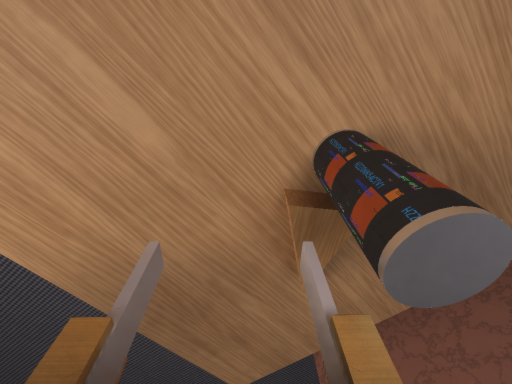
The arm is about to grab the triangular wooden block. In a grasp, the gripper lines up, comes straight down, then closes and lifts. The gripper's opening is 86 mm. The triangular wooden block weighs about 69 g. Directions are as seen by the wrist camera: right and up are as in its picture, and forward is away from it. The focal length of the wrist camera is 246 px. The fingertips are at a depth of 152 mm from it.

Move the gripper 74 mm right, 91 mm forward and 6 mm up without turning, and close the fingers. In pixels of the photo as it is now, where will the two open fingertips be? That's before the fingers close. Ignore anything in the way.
(272, 224) and (358, 224)

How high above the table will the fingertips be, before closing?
10 mm

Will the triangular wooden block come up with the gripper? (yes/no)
yes

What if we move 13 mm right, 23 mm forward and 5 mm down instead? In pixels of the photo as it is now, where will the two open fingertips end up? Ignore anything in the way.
(192, 253) and (313, 253)

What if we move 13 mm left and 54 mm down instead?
(140, 341) and (280, 339)

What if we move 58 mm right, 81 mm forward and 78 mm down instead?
(256, 315) and (346, 314)

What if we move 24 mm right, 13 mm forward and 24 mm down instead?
(205, 285) and (332, 284)
